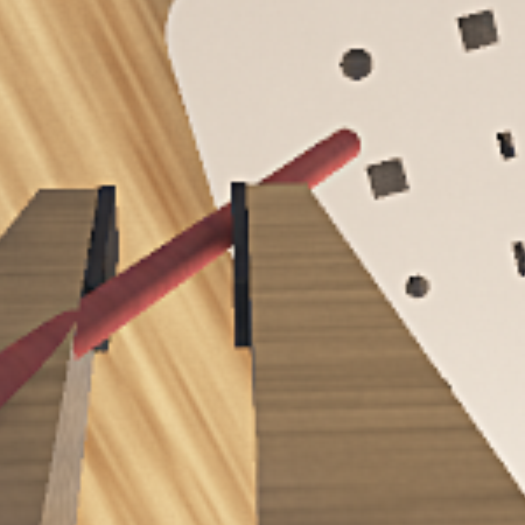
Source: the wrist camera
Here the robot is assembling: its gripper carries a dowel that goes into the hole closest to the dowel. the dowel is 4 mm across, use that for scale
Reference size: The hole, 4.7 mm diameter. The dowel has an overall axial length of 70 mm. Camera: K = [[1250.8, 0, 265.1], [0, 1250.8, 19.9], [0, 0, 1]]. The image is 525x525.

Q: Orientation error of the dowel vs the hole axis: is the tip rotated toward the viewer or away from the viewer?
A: Away
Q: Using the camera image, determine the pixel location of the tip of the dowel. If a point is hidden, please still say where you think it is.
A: (346, 143)
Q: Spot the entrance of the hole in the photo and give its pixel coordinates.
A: (356, 64)
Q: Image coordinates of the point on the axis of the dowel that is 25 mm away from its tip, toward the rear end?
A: (252, 208)
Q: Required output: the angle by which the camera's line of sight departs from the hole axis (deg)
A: 16
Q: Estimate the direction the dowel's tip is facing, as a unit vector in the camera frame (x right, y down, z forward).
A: [0.45, -0.19, 0.87]
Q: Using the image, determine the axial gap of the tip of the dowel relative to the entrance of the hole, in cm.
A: 2.70
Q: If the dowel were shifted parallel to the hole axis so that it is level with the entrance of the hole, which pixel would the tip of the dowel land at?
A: (328, 83)
